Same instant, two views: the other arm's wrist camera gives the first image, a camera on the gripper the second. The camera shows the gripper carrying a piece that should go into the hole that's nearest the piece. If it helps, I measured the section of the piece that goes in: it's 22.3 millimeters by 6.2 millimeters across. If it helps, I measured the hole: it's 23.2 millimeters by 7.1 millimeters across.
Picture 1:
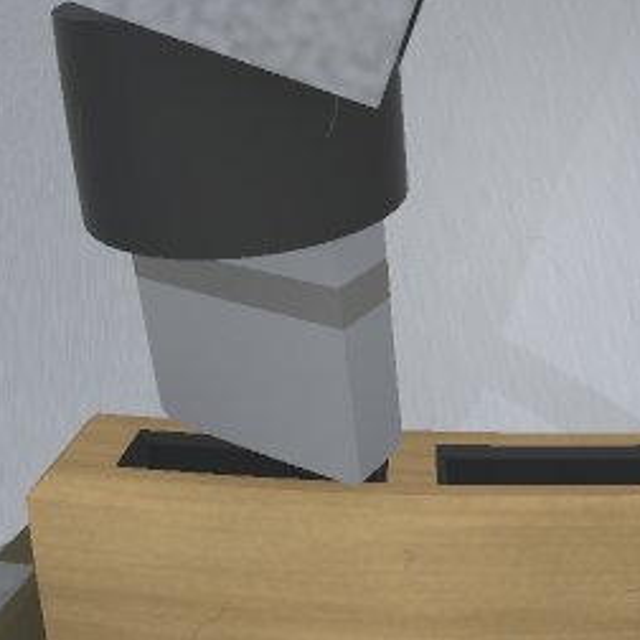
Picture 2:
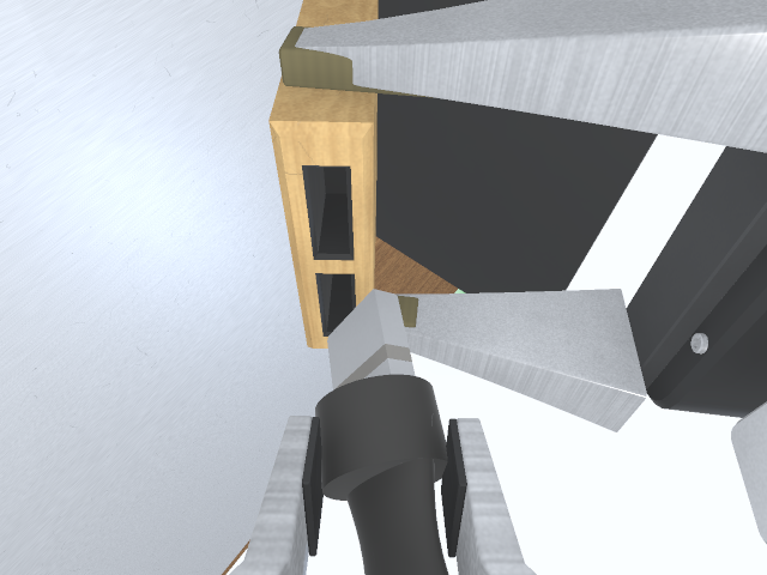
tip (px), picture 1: (277, 435)
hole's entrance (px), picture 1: (255, 456)
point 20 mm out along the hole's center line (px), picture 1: (251, 250)
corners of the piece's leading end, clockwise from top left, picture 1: (169, 419), (211, 391), (397, 450), (357, 486)
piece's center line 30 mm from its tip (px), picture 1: (231, 99)
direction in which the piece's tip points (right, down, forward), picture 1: [0.05, 0.95, 0.31]
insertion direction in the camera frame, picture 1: [-0.04, 0.99, 0.14]
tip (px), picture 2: (360, 316)
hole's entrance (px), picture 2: (337, 307)
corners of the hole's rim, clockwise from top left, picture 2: (319, 276), (350, 276), (353, 335), (326, 334)
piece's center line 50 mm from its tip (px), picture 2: (398, 546)
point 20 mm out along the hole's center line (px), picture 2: (332, 378)
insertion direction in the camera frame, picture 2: [0.01, -0.76, 0.65]
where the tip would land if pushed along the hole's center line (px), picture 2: (360, 300)
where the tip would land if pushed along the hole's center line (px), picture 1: (278, 484)
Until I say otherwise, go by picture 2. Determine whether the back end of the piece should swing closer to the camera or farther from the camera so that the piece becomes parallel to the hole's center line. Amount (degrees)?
closer, 5 degrees
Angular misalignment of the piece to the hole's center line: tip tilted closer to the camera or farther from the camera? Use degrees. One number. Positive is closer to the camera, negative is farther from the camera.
5
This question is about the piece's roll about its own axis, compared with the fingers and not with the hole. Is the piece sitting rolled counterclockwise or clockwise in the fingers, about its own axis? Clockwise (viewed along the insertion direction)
clockwise
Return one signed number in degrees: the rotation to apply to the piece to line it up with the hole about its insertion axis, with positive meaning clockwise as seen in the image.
-32
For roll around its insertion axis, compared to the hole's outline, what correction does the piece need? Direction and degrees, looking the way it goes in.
Counterclockwise 32°
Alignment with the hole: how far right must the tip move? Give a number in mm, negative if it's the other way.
-6
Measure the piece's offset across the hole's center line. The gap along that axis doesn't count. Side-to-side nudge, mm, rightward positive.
-6 mm
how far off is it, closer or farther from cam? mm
closer, 3 mm
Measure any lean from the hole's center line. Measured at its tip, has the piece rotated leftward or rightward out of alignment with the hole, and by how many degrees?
Leftward, 10°
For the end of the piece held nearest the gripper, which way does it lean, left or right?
right
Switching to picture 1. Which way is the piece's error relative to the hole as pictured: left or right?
Right
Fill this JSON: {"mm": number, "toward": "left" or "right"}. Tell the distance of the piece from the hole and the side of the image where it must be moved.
{"mm": 2, "toward": "left"}
